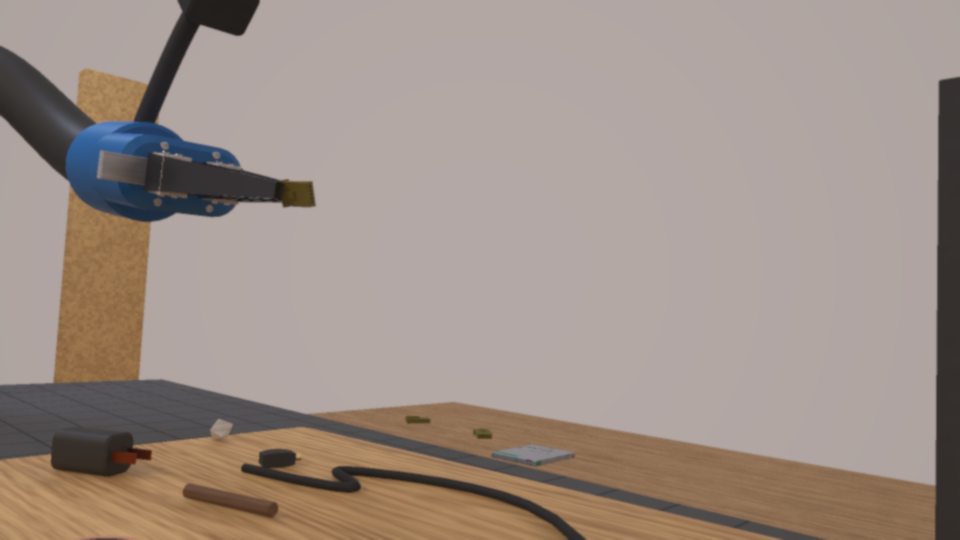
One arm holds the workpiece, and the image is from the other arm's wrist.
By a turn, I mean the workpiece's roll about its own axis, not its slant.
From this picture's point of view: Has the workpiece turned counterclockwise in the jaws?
Yes
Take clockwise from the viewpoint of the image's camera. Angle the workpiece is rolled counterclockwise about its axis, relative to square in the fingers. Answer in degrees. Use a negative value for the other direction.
16.7
